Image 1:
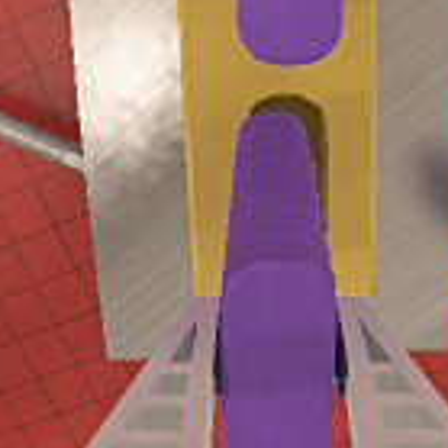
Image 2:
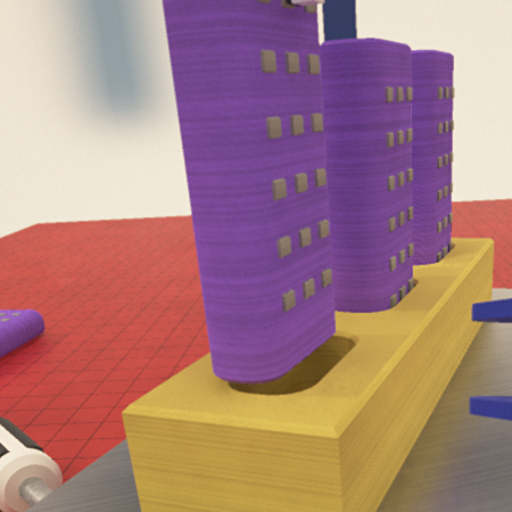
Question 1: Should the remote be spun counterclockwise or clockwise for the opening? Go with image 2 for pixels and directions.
Counterclockwise

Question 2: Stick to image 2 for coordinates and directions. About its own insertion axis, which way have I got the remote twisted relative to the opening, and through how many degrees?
Clockwise, through 1.8 degrees.

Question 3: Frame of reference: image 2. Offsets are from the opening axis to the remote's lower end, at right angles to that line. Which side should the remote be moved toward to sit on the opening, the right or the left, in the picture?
right

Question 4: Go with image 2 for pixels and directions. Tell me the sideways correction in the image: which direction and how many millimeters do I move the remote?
Right, 5 mm
